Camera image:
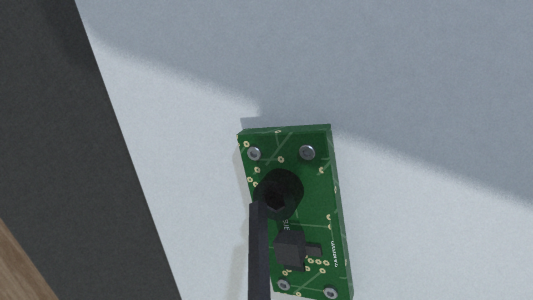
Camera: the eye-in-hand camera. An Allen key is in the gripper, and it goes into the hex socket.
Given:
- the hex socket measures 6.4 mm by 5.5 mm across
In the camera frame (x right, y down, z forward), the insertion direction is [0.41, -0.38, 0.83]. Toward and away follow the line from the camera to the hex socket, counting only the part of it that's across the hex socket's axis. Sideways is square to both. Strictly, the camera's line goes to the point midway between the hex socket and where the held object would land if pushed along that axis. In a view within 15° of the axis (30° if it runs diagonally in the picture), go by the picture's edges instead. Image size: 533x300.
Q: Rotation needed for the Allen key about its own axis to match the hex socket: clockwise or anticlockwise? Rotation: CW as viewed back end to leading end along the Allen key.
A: anticlockwise
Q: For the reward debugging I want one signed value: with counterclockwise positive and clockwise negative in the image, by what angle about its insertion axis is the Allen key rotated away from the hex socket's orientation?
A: -15°
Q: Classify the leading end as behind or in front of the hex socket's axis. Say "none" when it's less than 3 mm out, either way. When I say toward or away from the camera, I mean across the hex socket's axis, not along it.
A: none
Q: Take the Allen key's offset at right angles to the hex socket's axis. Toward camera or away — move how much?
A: 1.7 mm toward the camera.
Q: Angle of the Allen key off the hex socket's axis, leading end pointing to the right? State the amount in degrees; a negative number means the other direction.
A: -28
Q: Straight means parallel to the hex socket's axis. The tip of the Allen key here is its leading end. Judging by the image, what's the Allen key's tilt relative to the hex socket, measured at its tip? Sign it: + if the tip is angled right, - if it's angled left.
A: -28°
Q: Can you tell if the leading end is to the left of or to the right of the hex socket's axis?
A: left
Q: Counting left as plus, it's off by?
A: 2.5 mm
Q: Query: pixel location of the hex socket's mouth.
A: [273, 201]
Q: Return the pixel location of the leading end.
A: [258, 206]
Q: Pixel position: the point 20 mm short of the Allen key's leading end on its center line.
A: [258, 275]
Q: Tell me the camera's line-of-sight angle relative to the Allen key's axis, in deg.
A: 49°
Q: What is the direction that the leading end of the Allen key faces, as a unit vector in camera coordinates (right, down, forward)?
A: [-0.02, -0.61, 0.79]
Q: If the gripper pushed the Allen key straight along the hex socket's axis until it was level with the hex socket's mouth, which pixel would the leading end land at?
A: [263, 199]
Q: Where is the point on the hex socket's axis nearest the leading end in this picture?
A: [268, 208]
